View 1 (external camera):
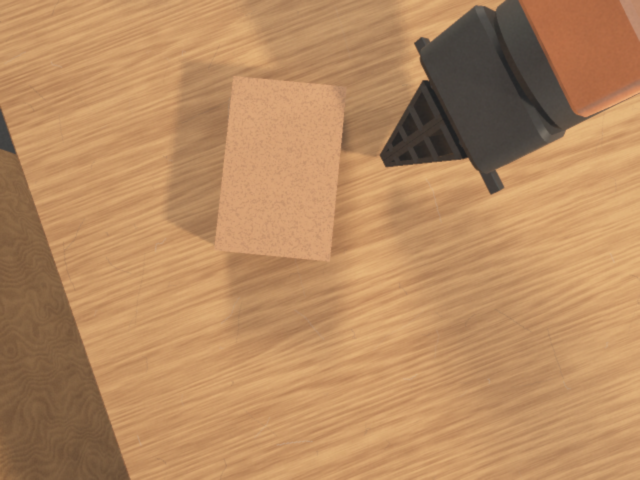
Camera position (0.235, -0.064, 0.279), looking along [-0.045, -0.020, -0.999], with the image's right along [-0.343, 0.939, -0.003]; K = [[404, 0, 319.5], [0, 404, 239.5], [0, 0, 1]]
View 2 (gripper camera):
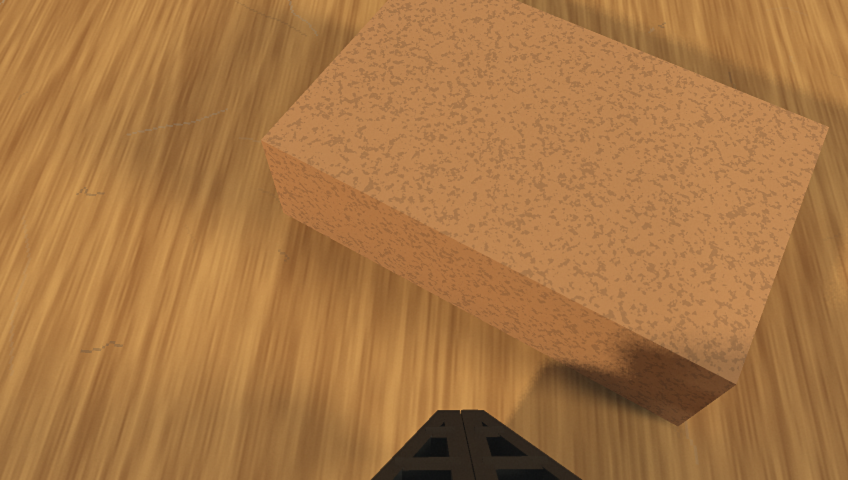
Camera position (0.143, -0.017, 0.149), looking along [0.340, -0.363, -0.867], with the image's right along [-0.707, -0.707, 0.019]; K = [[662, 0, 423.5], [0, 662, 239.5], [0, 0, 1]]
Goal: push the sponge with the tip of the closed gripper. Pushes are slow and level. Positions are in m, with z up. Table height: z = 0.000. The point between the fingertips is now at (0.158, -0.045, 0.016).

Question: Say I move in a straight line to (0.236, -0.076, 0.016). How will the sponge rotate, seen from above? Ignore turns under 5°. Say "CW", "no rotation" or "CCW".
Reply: CW

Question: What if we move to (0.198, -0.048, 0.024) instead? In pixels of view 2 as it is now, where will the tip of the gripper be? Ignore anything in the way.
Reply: (333, 287)

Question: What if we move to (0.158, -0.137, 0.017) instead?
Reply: (715, 175)
